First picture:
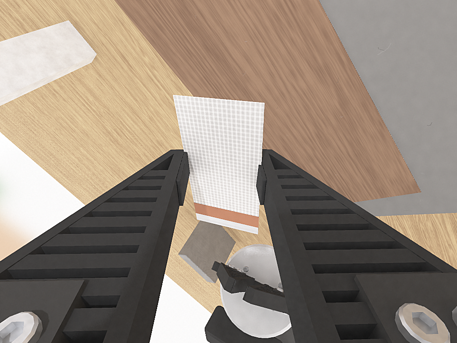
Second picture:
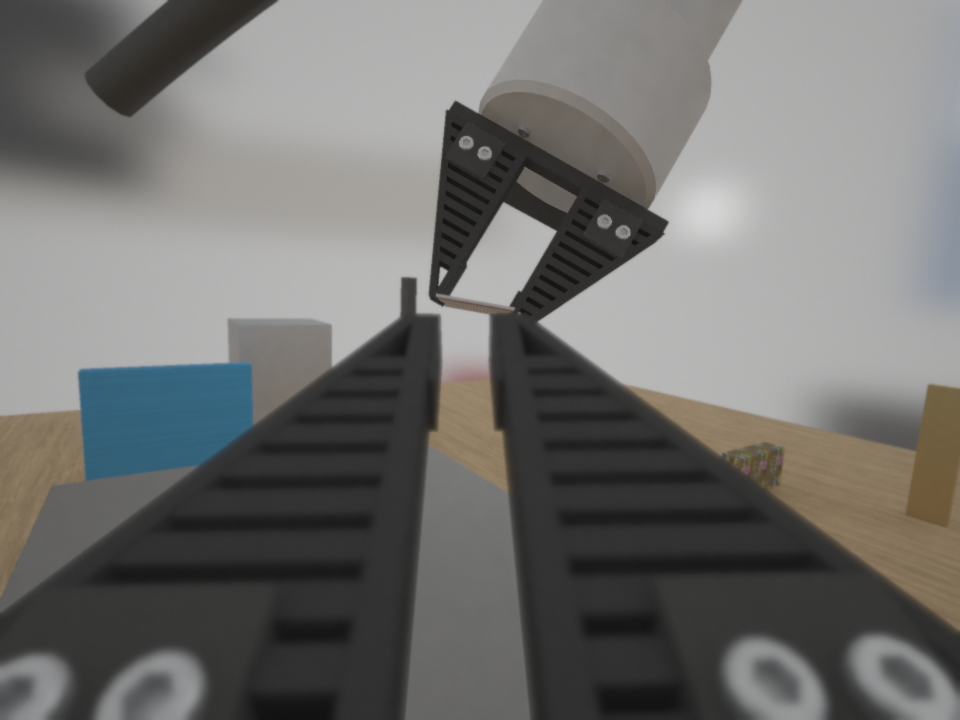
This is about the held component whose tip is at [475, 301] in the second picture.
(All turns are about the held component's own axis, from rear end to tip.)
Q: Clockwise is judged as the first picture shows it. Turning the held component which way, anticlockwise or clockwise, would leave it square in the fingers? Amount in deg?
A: Anticlockwise, 20 degrees
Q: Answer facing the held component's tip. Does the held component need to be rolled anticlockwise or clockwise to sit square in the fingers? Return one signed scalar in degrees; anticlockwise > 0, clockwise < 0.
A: -20
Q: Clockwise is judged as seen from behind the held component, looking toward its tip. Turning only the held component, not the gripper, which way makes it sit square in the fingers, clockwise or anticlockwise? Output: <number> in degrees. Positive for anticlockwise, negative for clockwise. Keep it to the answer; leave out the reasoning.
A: 20
